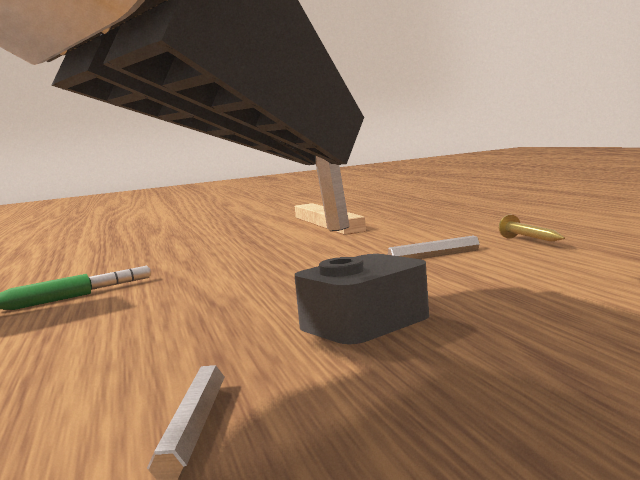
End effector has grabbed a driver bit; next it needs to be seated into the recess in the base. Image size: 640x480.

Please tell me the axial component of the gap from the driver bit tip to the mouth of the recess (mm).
11
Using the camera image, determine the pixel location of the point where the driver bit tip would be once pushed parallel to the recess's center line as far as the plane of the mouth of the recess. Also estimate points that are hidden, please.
(341, 261)
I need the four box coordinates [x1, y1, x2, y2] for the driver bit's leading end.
[329, 226, 348, 231]
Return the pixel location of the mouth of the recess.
(340, 261)
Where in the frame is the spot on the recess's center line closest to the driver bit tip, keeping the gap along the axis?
(338, 228)
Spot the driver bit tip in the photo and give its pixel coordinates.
(338, 228)
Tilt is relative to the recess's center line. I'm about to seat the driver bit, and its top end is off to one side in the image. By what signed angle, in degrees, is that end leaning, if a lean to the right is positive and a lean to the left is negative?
-5°
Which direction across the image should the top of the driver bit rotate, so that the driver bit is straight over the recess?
Right
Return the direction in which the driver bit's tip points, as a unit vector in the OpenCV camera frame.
[0.17, 0.96, 0.23]
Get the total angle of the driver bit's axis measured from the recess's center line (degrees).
6
